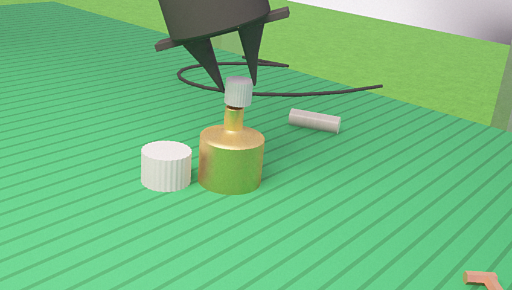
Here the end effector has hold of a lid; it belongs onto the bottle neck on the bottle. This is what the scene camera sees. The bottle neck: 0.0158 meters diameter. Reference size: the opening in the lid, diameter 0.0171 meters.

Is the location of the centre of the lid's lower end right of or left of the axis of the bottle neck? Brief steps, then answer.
Leading end at (237, 102), bottle neck at (234, 107)
Gap along the axis ≈ 4.2 mm
Pushed straight on, it lands at (237, 107)
Its miss has a component of 2.6 px right
Scale that way ≈ 1.22 px/mm
Offset = 2.6 / 1.22 = 2.1 mm
=> Right
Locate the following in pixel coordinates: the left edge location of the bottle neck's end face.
(225, 106)
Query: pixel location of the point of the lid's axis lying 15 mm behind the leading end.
(239, 85)
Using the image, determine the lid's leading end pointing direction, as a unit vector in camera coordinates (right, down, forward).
[-0.10, 0.91, 0.40]
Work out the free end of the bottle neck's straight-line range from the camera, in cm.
47.9 cm
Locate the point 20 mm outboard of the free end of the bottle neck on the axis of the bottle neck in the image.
(236, 83)
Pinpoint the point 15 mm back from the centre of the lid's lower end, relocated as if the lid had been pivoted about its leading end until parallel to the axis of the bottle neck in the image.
(238, 84)
